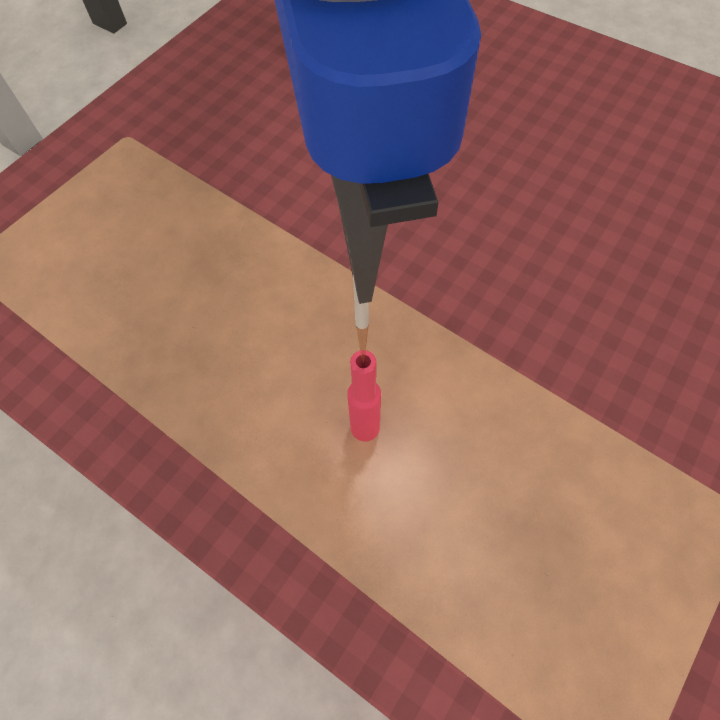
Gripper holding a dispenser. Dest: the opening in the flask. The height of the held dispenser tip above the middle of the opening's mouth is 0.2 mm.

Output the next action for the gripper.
It's lined up and straight, so guide it straight in.
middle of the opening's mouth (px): (363,361)
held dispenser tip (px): (363,361)
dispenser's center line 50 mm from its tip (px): (362,320)
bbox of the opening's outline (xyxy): [355, 354, 370, 368]
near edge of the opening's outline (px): (363,368)
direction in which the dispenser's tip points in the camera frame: [0.02, 0.45, 0.89]
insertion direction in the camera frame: [0.02, 0.45, 0.89]
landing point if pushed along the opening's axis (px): (363,361)
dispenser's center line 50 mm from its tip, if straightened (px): (362,320)
